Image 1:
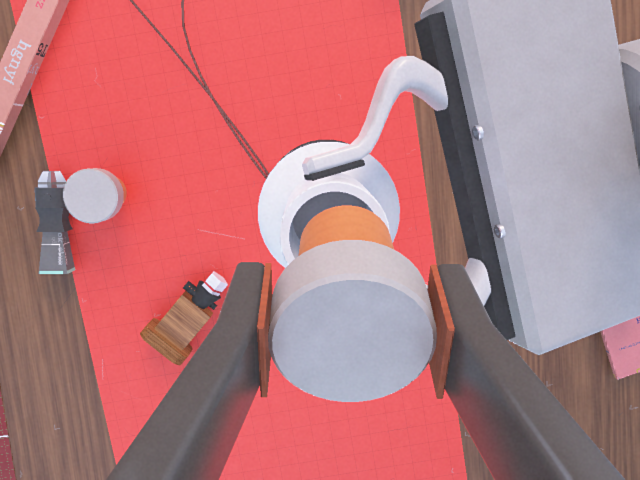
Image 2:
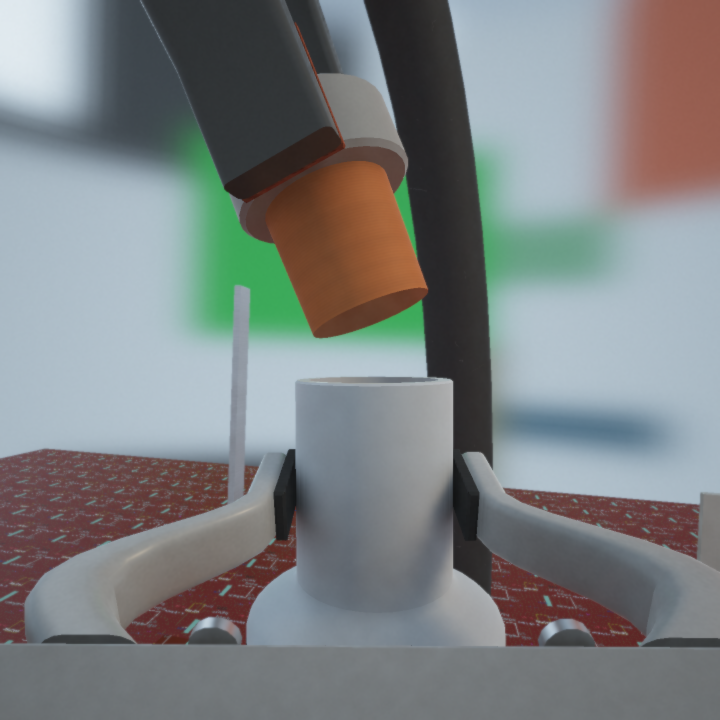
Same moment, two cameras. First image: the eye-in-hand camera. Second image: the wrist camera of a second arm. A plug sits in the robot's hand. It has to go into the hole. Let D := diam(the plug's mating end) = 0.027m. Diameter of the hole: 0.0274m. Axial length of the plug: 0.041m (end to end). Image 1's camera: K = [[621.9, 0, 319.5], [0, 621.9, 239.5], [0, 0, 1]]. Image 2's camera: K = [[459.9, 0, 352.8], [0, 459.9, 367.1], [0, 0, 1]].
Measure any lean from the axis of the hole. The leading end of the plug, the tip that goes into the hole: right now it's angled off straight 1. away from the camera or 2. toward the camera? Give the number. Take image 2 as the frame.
2
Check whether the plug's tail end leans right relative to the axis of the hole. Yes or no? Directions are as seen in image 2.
no
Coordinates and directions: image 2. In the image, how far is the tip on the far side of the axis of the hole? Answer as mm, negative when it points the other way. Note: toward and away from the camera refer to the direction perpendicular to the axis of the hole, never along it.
-2.4
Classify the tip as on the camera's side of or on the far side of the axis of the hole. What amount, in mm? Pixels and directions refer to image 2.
2.4 mm to the camera's side
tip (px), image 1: [345, 245]
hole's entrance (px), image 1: [334, 237]
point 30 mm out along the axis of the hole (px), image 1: [339, 257]
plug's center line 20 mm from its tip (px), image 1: [348, 288]
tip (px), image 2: [370, 314]
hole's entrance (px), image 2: [373, 379]
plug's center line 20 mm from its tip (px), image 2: [336, 228]
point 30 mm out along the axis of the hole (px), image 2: [372, 238]
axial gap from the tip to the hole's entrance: 13.6 mm
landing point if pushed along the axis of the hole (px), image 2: [370, 380]
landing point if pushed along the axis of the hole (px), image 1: [342, 236]
